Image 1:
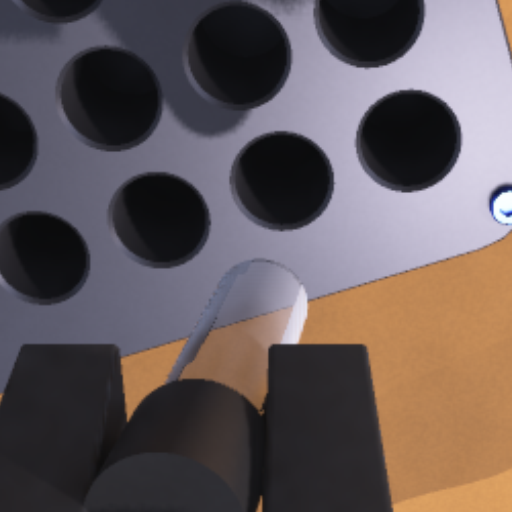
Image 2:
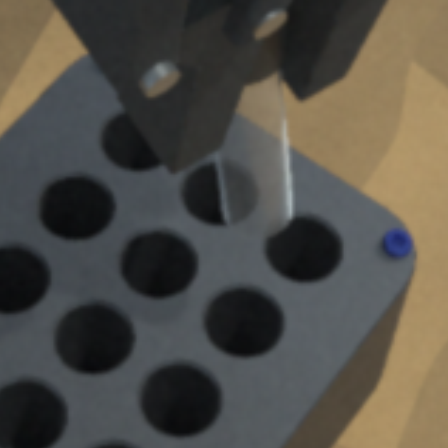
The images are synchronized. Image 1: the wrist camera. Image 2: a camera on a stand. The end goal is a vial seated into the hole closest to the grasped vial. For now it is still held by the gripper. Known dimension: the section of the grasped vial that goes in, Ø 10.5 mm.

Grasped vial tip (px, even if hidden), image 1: (262, 301)
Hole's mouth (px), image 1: (281, 182)
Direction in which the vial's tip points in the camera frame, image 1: [0.10, -0.39, 0.92]
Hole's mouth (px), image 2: (242, 320)
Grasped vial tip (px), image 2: (258, 211)
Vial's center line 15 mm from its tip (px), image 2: (252, 154)
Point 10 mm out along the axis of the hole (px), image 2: (248, 290)
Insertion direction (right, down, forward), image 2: [-0.06, 0.61, 0.79]
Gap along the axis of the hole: 36.7 mm
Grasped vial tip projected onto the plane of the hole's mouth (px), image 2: (238, 328)
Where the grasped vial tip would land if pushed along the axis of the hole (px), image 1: (270, 187)

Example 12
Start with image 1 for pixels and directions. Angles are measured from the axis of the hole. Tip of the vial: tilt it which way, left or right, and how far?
6° to the left

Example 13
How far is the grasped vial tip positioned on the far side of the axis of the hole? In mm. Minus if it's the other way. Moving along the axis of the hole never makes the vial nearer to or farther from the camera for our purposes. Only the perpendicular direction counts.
0.8

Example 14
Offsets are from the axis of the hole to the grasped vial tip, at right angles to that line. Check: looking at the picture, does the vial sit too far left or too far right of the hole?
Too far left

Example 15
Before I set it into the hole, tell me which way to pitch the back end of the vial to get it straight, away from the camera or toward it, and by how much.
Away from the camera by 6°

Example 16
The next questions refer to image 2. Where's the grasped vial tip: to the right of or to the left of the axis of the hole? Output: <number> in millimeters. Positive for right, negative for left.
-0.5
